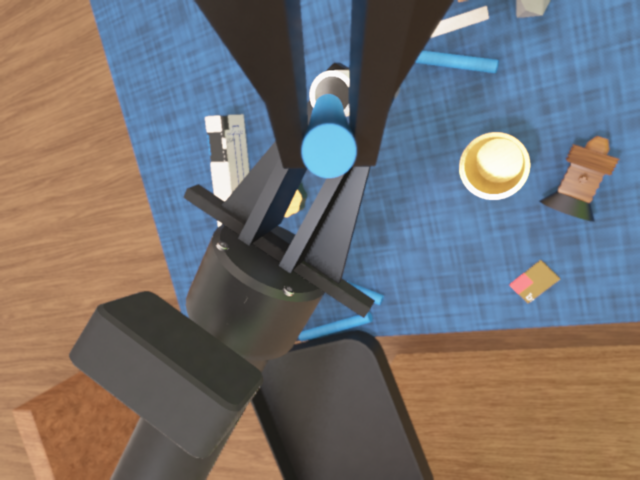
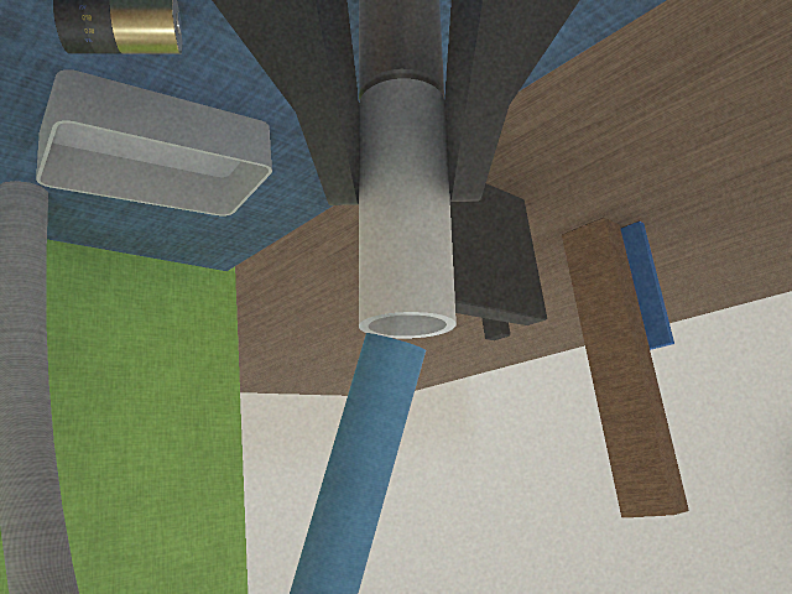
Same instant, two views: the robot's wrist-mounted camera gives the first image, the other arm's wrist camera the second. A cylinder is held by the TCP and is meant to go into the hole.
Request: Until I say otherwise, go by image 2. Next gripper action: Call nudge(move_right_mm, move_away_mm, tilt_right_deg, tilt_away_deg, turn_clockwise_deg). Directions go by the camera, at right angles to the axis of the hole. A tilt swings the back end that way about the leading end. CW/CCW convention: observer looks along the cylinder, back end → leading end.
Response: nudge(1.8, 3.6, 17, -9, 0)
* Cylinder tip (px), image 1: (328, 108)
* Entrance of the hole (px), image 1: (331, 95)
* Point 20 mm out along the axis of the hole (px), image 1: (309, 99)
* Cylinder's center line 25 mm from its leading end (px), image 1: (328, 117)
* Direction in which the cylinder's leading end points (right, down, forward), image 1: [0.02, -0.34, 0.94]
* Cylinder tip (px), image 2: (395, 342)
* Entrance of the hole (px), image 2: (407, 326)
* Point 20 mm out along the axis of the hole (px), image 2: (410, 457)
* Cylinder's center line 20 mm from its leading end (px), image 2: (358, 474)
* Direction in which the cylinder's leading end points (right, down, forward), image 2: [0.28, -0.95, 0.15]
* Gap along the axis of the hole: 3.4 mm
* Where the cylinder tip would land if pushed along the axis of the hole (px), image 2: (395, 320)
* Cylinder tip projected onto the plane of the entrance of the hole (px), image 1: (331, 108)
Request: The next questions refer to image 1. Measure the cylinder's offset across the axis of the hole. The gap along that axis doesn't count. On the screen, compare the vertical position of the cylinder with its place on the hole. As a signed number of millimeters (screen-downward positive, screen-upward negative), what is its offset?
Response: +3.9 mm
